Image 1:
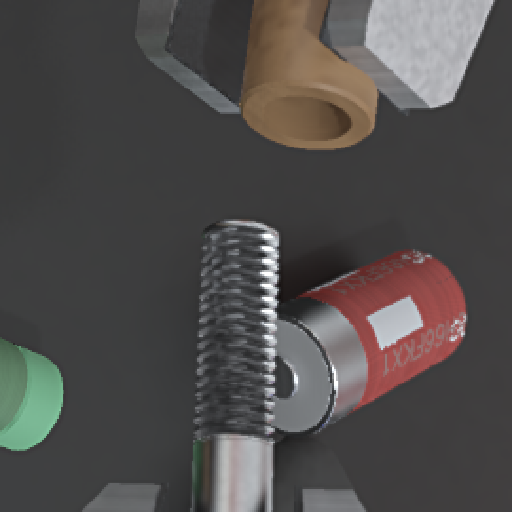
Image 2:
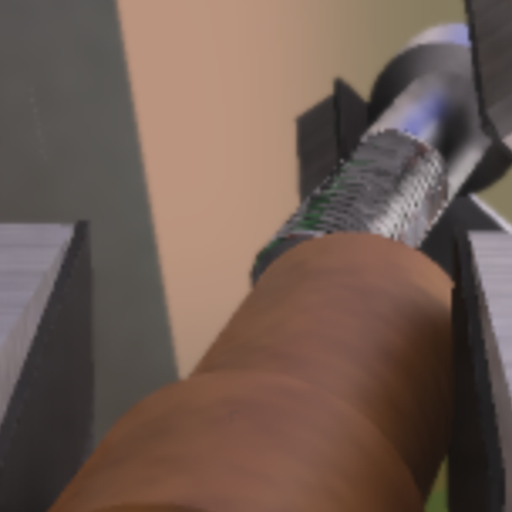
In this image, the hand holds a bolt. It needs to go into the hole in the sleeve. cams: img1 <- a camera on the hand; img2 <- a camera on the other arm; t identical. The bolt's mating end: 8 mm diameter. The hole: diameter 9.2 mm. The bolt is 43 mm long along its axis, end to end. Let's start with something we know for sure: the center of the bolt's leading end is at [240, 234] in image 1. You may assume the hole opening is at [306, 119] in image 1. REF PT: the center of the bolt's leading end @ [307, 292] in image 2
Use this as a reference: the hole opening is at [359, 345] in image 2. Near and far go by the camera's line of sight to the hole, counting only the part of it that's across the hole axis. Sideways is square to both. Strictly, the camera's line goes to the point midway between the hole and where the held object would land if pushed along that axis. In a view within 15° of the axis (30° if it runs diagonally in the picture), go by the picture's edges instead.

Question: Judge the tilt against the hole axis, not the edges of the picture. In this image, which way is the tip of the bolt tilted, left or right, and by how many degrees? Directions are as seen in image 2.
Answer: Left, 2.8 degrees

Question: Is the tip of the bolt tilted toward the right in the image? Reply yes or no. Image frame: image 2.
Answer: no

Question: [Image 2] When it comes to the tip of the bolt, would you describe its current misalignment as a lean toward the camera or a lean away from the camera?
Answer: Away

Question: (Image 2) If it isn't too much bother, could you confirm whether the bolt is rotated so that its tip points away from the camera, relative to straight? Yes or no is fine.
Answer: Yes

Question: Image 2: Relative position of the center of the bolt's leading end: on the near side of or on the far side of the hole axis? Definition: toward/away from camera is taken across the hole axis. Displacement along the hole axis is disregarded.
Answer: far side

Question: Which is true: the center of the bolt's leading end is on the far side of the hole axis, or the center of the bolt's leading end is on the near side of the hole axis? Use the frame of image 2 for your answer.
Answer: far side

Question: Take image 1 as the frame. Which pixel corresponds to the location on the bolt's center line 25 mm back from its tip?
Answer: [232, 477]

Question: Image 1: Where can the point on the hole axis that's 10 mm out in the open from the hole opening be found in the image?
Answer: [294, 212]

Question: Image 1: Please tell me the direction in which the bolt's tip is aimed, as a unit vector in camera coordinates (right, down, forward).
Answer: [0.02, -0.98, 0.19]

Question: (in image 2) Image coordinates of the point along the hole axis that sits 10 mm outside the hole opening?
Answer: [388, 290]

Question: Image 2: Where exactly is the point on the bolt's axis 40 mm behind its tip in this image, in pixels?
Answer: [454, 109]

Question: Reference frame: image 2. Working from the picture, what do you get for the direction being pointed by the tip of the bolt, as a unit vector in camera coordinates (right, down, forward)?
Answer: [-0.27, 0.34, -0.90]

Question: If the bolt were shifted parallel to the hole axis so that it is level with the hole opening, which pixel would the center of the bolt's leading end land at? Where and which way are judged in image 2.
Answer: [265, 357]

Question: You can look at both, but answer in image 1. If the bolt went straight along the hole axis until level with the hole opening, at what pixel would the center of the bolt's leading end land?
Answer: [256, 123]

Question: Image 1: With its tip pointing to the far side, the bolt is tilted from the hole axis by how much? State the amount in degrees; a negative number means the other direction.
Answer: 0.7
